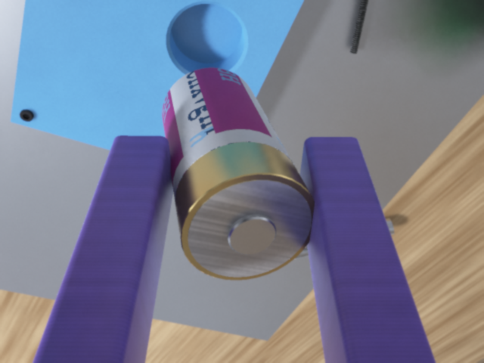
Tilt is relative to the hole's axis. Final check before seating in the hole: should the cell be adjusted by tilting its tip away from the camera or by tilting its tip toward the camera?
It should be adjusted by tilting its tip 4° toward the camera.
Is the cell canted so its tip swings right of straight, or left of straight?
Left
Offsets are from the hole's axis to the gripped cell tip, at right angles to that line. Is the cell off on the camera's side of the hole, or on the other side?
the other side
